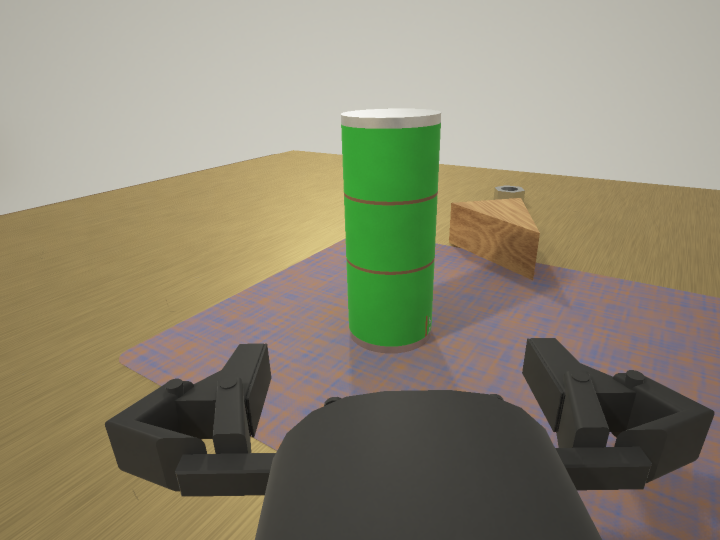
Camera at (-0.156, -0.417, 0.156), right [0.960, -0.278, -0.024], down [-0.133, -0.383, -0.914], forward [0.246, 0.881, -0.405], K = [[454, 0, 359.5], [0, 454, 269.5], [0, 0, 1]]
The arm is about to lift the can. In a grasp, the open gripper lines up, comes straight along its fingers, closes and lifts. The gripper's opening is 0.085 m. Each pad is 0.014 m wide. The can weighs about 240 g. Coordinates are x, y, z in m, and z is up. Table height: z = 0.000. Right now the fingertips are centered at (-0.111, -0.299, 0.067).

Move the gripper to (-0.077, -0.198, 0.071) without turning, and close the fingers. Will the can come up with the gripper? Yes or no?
No

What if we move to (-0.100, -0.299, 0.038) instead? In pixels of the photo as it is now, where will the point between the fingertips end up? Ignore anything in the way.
(422, 420)

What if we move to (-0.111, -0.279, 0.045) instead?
(378, 378)
